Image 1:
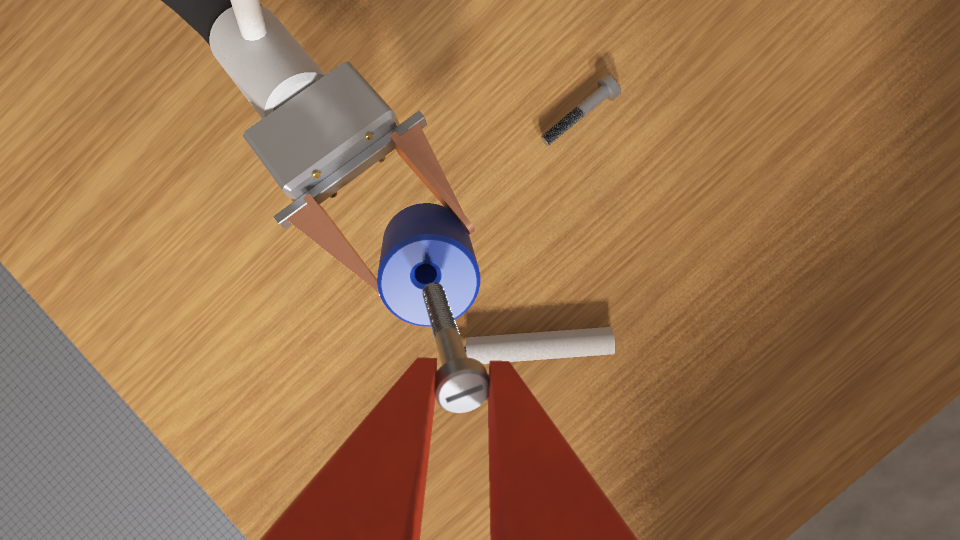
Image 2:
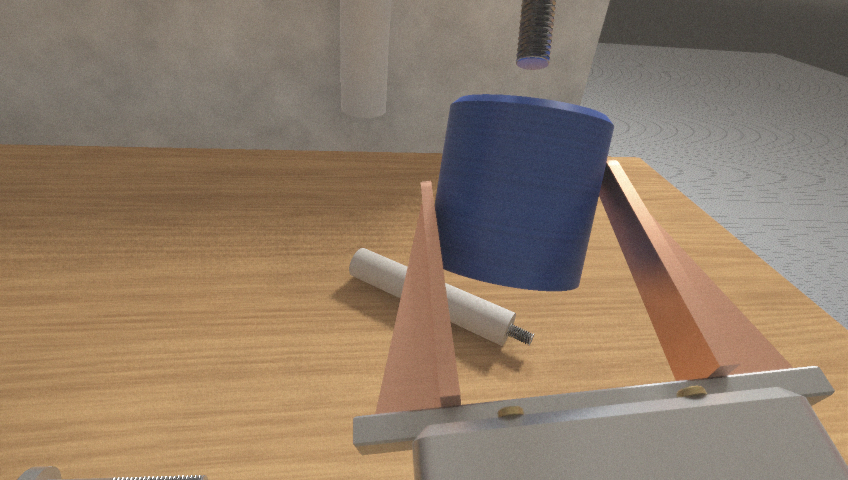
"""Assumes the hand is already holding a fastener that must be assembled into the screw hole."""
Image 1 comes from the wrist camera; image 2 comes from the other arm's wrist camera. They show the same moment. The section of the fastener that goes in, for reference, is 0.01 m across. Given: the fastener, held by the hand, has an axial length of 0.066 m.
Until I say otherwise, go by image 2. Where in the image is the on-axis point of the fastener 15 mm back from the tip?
(537, 12)

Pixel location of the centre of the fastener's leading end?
(532, 64)

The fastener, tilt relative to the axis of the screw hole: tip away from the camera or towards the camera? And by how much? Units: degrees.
towards, 6.8°

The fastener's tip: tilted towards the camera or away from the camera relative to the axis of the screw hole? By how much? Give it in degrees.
towards, 6.8°

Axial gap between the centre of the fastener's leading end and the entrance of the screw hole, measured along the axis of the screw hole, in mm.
12.6 mm

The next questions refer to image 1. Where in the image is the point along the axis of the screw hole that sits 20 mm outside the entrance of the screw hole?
(427, 295)

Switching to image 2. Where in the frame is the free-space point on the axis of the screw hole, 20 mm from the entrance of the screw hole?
(544, 35)

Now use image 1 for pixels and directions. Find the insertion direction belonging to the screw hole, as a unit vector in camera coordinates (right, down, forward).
[-0.12, -0.42, 0.90]

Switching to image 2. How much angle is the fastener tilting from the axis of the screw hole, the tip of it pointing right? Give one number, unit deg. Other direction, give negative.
+4.8

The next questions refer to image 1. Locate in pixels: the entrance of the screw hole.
(425, 275)

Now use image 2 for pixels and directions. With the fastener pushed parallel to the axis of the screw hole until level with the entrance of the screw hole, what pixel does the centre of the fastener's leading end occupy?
(524, 108)

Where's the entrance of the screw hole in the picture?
(531, 107)

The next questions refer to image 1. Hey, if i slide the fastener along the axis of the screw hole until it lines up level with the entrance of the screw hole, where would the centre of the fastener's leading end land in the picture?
(431, 279)

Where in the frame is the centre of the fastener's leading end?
(432, 291)

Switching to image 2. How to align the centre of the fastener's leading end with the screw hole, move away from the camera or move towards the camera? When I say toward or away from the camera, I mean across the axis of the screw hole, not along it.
towards

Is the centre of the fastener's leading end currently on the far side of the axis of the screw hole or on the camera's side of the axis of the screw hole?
far side

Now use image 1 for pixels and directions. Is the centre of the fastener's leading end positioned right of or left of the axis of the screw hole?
right

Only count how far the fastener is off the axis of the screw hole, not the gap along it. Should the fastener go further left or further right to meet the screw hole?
left
